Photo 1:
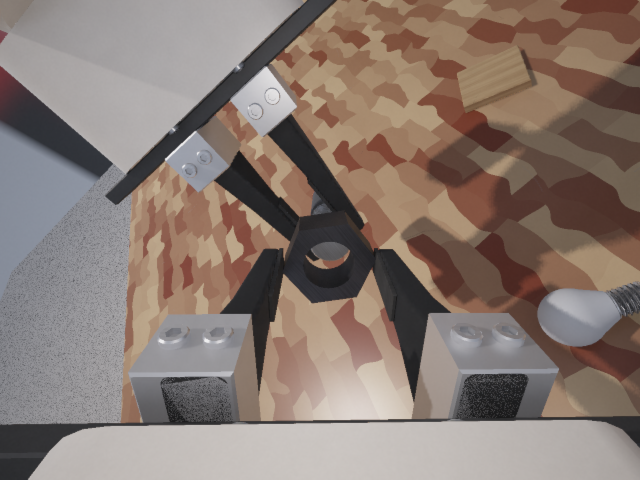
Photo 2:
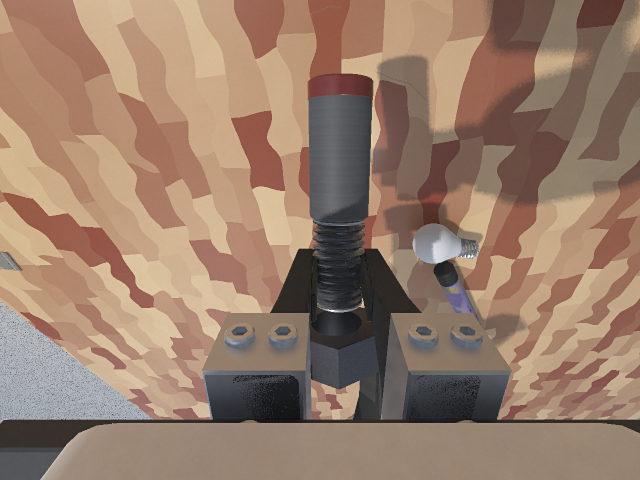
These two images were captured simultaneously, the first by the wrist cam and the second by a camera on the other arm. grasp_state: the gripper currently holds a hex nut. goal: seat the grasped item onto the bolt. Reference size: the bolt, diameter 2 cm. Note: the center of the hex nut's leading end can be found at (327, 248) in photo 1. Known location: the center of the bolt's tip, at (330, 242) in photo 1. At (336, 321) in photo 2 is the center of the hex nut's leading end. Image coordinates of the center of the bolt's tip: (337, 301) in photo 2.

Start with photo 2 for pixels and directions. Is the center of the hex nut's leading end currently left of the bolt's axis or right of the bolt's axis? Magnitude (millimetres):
0.6 mm left
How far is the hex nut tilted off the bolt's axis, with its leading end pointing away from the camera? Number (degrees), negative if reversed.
-1
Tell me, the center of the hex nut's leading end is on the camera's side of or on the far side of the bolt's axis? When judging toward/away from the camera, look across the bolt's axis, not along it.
Camera's side
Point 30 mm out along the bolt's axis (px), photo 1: (331, 274)
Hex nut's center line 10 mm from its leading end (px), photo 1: (328, 258)
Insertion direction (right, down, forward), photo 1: [0.00, -0.40, 0.92]
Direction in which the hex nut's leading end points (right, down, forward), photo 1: [-0.04, -0.40, 0.92]
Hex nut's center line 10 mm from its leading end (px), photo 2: (336, 343)
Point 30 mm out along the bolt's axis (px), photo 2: (337, 367)
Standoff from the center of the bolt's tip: 7.9 mm
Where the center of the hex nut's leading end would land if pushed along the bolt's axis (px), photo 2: (336, 303)
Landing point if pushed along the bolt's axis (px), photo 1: (327, 241)
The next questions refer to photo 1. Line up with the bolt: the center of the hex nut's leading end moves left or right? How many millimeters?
1.5 mm right
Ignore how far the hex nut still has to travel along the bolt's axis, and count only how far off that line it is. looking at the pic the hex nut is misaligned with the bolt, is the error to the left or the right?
to the left
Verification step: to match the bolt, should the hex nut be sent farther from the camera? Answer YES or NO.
YES
